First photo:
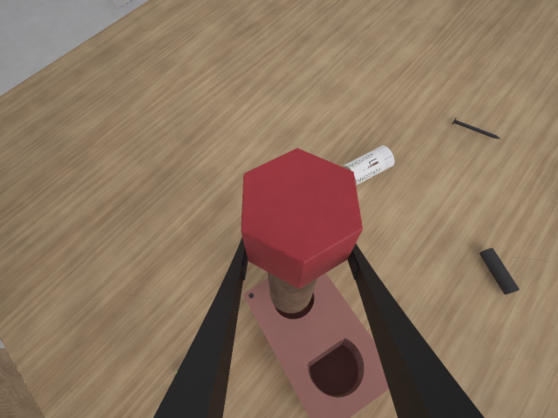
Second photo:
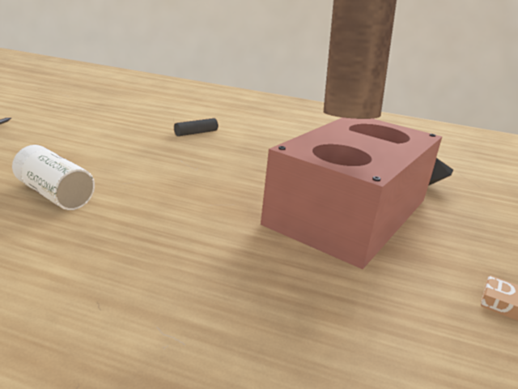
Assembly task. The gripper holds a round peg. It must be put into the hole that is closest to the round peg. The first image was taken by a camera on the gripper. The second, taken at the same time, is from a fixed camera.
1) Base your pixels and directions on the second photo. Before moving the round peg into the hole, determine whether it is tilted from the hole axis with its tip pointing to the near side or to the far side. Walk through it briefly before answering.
If it were straight, the round peg would be seen about 76° from end-on
It's seen about 81° from end-on
Its top leans 81 - 76 = 5° to the far side, so its tip points to the near side
Answer: Near side

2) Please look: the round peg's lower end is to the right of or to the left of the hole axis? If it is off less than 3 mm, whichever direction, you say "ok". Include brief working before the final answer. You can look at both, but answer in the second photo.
Tip at (351, 113), hole at (341, 154)
Gap along the axis ≈ 23.9 mm
Pushed straight in, it lands at (343, 154)
Its miss has a component of 1.9 px right
Scale that way ≈ 1.77 px/mm
Offset = 1.9 / 1.77 = 1.1 mm
Answer: ok
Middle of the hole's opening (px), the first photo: (293, 297)
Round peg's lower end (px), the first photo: (290, 291)
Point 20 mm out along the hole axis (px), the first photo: (291, 291)
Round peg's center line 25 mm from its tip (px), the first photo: (291, 282)
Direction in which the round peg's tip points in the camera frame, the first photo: [0.00, 0.49, 0.87]
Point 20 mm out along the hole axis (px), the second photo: (348, 120)
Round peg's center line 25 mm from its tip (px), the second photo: (357, 66)
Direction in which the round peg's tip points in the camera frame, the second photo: [-0.04, 0.94, 0.35]
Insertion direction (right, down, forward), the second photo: [-0.09, 0.89, 0.44]
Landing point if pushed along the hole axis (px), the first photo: (293, 299)
